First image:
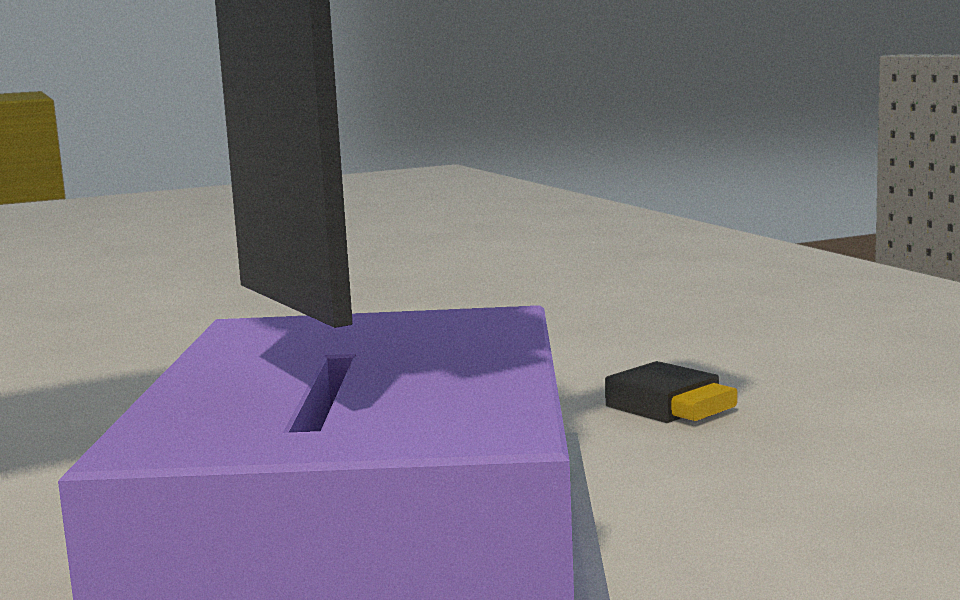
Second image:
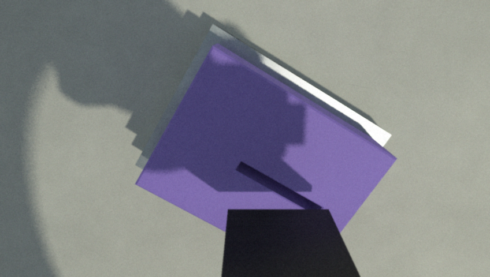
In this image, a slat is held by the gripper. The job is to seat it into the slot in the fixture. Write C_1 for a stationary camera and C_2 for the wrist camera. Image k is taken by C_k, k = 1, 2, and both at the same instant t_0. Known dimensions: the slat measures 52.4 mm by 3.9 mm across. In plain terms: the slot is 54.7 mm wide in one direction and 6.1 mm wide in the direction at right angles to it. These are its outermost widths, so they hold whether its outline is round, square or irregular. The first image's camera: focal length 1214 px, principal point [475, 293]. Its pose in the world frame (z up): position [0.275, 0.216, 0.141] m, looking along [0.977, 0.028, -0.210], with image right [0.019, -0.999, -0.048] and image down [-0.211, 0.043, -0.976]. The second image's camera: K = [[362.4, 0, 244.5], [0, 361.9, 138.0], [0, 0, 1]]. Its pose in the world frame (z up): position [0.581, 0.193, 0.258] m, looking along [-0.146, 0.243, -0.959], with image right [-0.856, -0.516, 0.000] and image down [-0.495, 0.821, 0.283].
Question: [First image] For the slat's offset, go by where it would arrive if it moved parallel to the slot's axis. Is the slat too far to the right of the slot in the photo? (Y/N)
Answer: N
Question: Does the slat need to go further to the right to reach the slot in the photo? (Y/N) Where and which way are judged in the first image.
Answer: Y
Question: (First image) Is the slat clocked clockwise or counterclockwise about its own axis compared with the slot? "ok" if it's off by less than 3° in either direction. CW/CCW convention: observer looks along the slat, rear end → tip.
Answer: Counterclockwise
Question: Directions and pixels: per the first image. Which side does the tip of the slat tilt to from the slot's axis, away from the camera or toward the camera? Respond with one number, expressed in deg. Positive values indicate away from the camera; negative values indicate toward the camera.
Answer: 0
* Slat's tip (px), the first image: [292, 303]
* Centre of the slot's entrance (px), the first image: [323, 389]
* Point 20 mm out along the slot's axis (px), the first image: [316, 296]
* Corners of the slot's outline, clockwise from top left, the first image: [326, 355], [353, 354], [319, 430], [286, 431]
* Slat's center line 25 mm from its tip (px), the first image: [282, 183]
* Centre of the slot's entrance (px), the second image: [279, 189]
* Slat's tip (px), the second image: [278, 212]
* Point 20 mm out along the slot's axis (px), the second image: [283, 205]
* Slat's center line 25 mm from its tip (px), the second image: [282, 238]
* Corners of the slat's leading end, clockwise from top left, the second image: [227, 209], [328, 209], [328, 215], [227, 215]
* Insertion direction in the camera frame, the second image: [0.00, -0.28, 0.96]
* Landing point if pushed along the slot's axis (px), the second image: [275, 196]
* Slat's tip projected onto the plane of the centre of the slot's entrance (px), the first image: [299, 390]
